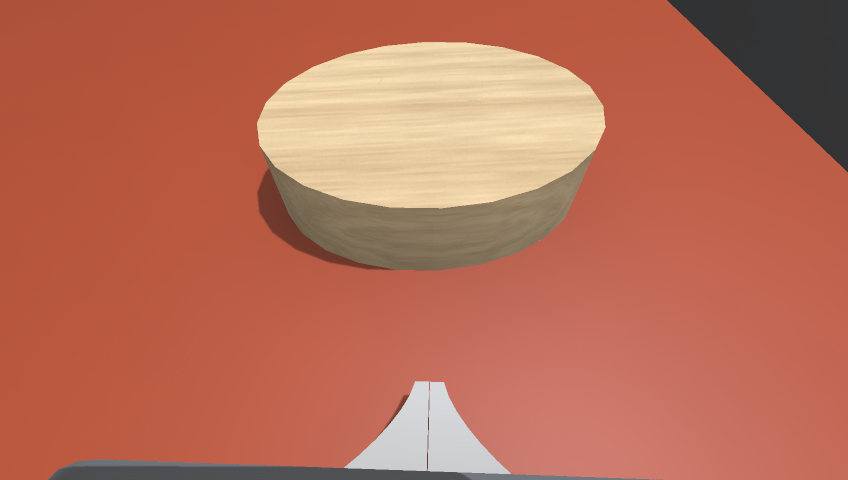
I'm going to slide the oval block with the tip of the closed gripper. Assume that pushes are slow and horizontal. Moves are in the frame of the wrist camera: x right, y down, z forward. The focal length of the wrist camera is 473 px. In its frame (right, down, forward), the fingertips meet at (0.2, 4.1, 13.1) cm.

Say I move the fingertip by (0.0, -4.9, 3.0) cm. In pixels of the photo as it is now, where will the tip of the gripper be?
(427, 216)

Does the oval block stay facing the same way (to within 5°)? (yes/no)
yes
